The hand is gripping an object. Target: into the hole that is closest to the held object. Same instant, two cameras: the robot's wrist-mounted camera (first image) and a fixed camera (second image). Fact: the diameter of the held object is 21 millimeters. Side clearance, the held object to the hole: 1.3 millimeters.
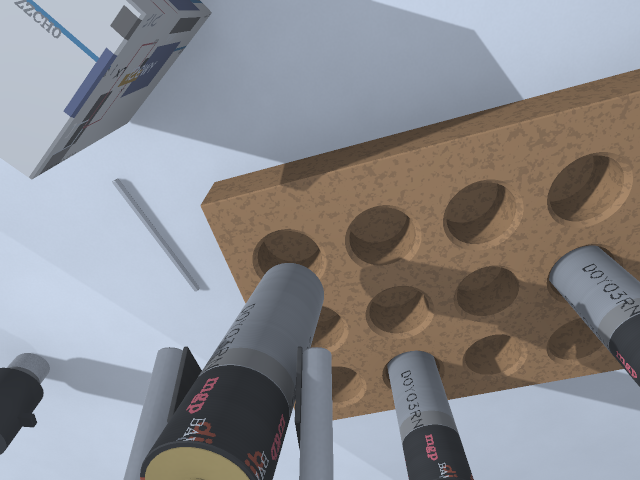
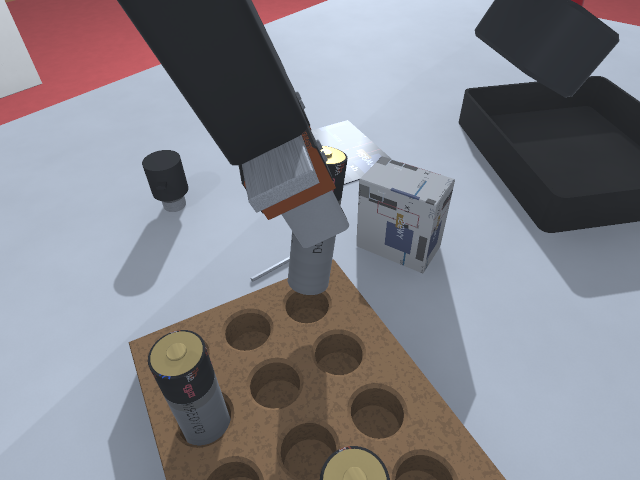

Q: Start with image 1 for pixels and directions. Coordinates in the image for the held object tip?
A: x=292, y=292
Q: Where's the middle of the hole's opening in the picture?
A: x=289, y=261
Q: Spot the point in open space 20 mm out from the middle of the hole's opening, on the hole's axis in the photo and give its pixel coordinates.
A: x=285, y=295
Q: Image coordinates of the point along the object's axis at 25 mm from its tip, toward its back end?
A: x=272, y=336
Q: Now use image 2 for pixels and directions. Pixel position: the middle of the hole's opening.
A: x=307, y=303
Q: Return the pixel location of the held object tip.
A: x=308, y=282
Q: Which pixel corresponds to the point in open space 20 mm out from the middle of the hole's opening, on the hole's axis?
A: x=305, y=279
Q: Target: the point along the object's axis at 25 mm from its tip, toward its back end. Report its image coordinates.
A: x=313, y=241
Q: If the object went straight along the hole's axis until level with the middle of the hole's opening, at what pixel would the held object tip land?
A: x=309, y=306
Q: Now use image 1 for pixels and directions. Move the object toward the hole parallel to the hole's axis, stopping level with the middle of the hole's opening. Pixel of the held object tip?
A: x=295, y=259
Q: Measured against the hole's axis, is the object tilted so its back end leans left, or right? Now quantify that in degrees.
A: 9.5° left
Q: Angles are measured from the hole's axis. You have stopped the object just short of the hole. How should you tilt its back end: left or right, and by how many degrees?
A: Right, 9.5°
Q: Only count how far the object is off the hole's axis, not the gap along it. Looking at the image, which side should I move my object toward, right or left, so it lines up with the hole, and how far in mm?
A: Left, 2.0 mm
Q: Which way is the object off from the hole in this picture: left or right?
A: right
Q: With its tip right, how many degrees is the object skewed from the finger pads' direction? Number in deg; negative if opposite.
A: 8.3
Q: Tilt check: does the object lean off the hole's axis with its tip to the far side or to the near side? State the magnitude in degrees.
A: 8.5° to the far side
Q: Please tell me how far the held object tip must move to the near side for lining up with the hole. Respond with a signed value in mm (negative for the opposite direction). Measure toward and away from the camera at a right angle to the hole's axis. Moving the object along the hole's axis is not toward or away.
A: -1.2
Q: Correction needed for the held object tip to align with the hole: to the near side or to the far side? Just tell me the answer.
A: Far side
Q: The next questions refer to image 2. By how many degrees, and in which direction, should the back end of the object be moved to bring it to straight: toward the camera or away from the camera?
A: 9.8°, toward the camera
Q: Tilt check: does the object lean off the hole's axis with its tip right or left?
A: Left
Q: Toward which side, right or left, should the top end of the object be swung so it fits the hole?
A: left
